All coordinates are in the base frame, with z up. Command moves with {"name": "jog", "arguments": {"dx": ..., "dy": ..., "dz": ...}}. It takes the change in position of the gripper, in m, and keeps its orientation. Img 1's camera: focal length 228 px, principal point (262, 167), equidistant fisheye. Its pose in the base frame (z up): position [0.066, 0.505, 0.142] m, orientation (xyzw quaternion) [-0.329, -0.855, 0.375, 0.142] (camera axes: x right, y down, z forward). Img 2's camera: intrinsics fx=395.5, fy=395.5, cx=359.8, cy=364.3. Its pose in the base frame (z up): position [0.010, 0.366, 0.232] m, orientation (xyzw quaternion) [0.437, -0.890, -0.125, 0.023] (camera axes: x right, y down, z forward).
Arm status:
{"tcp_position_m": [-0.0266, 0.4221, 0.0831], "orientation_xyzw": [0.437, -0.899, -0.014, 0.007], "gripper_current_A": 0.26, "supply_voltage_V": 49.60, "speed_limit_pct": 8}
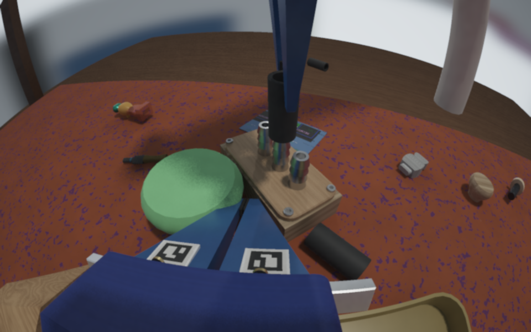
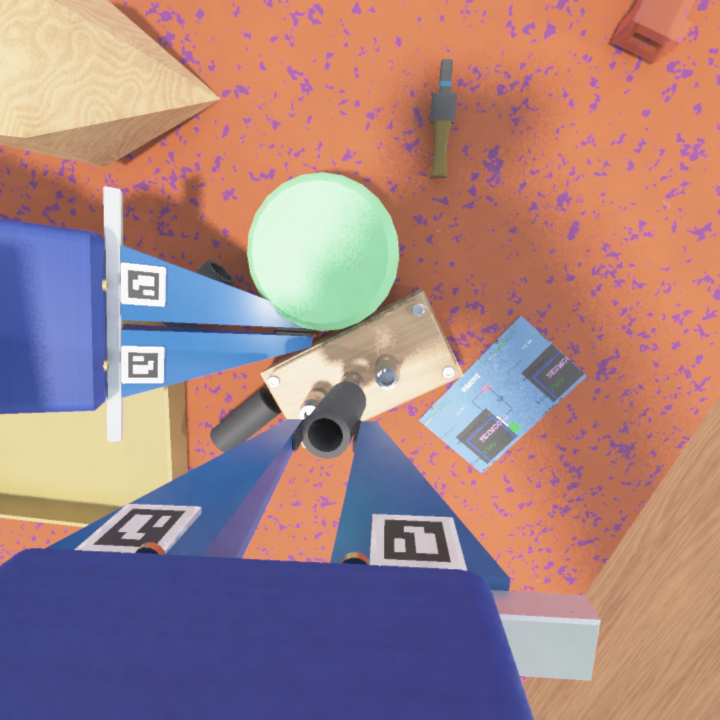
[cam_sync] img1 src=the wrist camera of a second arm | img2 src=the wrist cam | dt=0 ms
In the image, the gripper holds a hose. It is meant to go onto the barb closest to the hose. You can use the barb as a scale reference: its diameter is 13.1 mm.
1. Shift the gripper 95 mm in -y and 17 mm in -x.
{"name": "jog", "arguments": {"dx": -0.0170, "dy": -0.0950, "dz": 0.0000}}
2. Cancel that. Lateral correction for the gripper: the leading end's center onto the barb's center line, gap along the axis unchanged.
{"name": "jog", "arguments": {"dx": 0.0001, "dy": -0.0001, "dz": 0.0000}}
